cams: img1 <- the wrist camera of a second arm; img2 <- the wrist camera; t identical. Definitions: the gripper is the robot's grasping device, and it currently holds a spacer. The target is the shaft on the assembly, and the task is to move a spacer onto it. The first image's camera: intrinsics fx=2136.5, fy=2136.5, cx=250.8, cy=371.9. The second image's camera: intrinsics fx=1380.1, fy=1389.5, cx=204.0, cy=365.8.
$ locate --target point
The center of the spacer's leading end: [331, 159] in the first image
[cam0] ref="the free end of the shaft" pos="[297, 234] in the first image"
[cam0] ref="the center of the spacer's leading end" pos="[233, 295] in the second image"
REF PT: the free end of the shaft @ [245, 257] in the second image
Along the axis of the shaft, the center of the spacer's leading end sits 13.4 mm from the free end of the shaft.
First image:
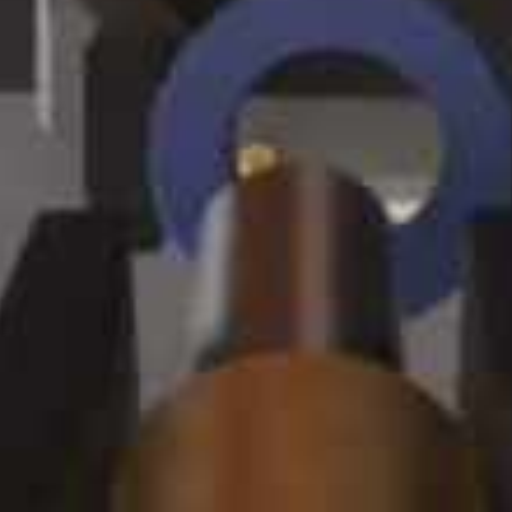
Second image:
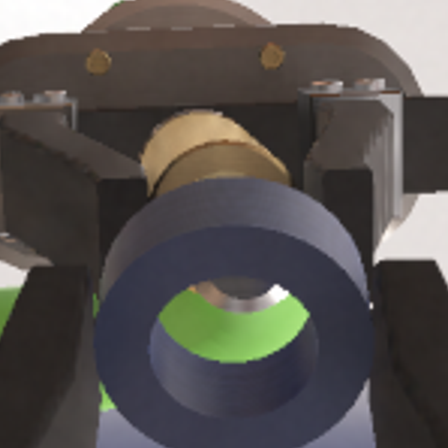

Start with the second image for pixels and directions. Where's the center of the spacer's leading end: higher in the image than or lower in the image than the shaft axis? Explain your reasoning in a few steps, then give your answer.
Leading end at [233, 295], shaft at [245, 257]
Gap along the axis ≈ 13.4 mm
Pushed straight on, it lands at [223, 272]
Its miss has a component of 14.2 px down in the image
Scale that way ≈ 8.97 px/mm
Offset = 14.2 / 8.97 = 1.6 mm
Answer: lower
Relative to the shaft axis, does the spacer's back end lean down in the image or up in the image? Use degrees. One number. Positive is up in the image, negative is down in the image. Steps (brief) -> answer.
Leading end at [233, 295]
10 mm back along its center line: [233, 349]
If it were straight, that would be at [241, 315]
The difference has a component of 35.4 px down in the image
At about 10.33 px/mm, that's 35.4 / 10.33 = 3.4 mm
Its back end leans asin(3.4 / 10) = 20° that way, so its leading end points up in the image
Answer: -20
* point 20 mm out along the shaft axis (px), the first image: [296, 99]
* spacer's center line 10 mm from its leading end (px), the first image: [339, 140]
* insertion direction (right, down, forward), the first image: [-0.02, 0.56, -0.83]
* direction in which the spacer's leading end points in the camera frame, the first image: [-0.10, 0.24, -0.96]
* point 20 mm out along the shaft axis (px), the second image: [264, 292]
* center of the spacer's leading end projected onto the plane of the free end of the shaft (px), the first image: [334, 253]
